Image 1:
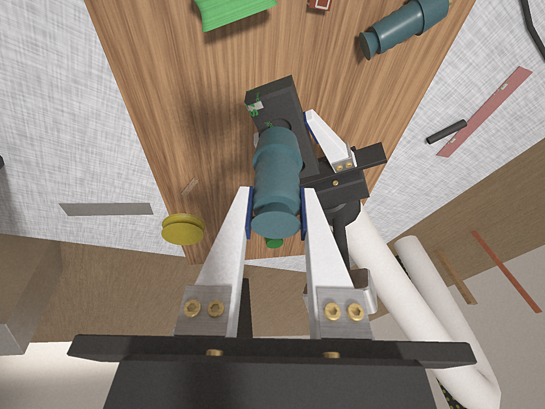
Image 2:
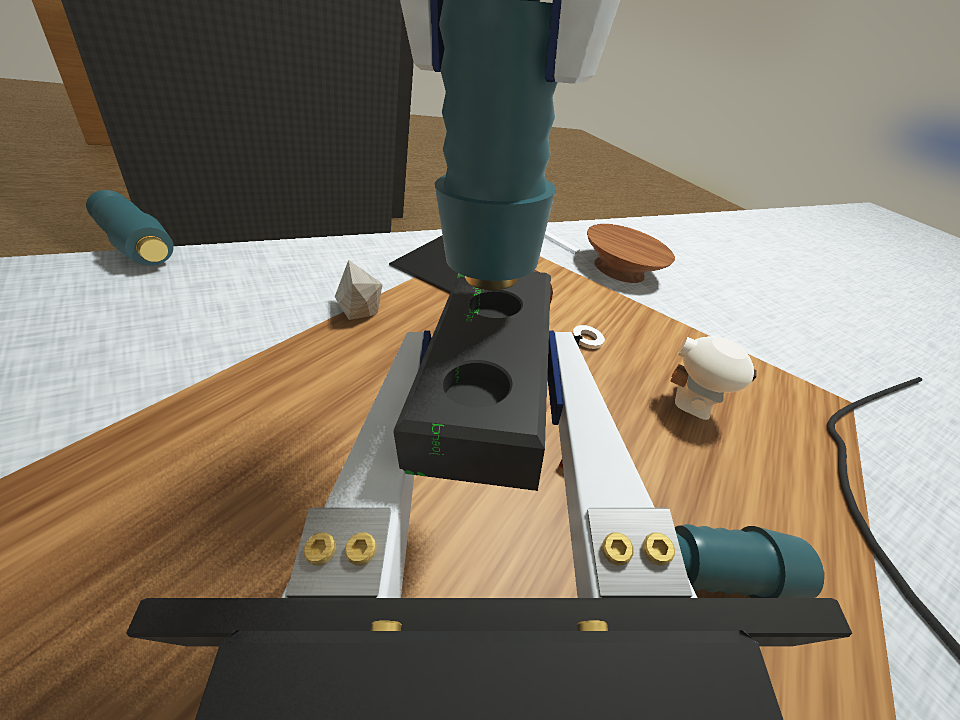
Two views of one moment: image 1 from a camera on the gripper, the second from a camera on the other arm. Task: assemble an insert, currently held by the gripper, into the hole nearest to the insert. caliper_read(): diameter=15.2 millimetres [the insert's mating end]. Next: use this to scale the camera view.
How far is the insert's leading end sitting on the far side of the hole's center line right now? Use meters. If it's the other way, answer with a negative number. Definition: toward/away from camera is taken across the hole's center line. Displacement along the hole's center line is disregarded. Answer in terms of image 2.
-0.0004
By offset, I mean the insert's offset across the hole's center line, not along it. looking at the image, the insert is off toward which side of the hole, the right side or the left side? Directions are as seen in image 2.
the left side
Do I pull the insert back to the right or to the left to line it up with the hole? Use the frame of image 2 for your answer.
right
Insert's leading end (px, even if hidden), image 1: (278, 138)
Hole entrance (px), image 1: (279, 129)
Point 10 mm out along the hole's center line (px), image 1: (279, 138)
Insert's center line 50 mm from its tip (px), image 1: (276, 196)
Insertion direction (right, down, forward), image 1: [0.02, -0.79, 0.61]
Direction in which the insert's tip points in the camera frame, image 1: [0.02, -0.79, 0.62]
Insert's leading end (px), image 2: (491, 278)
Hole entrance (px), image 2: (495, 302)
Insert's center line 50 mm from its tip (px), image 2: (500, 62)
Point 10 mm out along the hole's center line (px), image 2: (496, 272)
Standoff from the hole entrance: 0.0083 m
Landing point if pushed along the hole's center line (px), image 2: (490, 303)
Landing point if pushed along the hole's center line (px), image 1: (278, 130)
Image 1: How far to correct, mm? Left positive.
-1.1 mm
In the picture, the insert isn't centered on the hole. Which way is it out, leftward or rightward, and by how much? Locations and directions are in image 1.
Leftward, 1.1 mm
